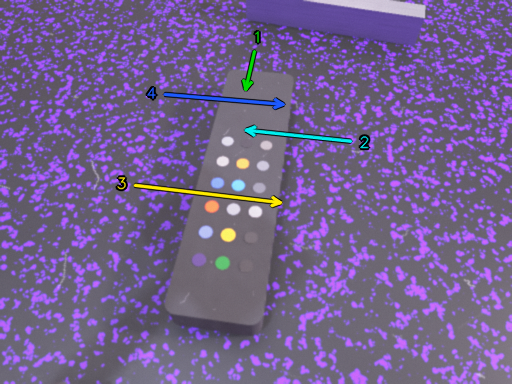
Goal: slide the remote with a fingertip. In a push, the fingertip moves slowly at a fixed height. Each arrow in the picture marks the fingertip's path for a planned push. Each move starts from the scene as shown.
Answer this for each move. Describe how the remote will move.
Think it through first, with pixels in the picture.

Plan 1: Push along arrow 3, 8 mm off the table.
Center of mass: [242, 178]
Path: [135, 185] to [280, 202]
Looking along the push, its line passes 13 mm right of the center of mass.
Pushing on the right turns it counterclockwise.
Answer: It slides, and turns counterclockwise by about 30° (seen from above).

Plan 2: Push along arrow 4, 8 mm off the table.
Center of mass: [242, 178]
Path: [165, 94] to [282, 104]
Looking along the push, its line passes 69 mm left of the center of mass.
Pushing on the left turns it clockwise.
Answer: It slides, and turns clockwise by about 25° (seen from above).
